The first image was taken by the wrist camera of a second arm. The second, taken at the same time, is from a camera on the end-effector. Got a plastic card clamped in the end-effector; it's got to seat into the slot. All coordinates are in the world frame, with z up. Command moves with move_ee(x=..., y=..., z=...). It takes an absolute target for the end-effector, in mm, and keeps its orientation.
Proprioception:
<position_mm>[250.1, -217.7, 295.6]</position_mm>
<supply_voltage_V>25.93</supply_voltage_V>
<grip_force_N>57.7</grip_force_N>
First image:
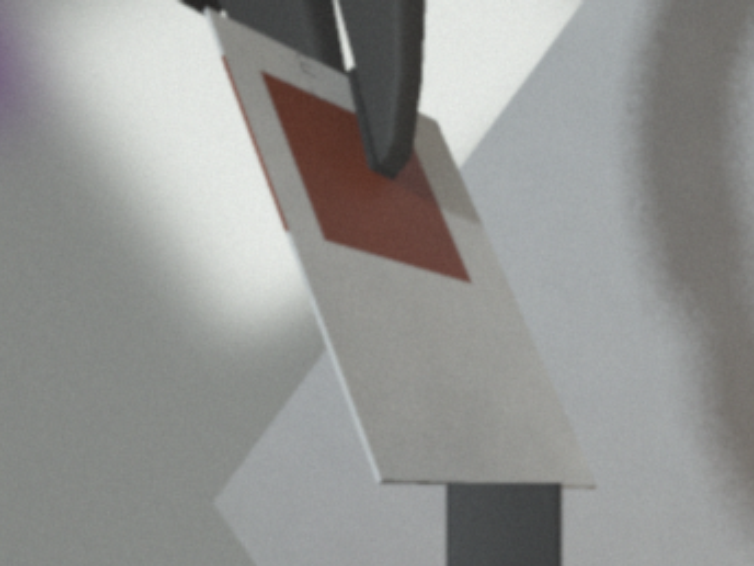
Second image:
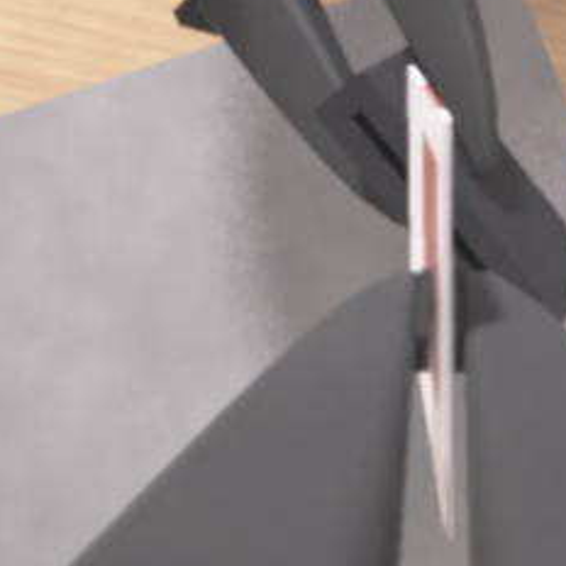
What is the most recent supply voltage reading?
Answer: 25.93 V
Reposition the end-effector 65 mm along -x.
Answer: move_ee(x=185.1, y=-217.7, z=295.6)
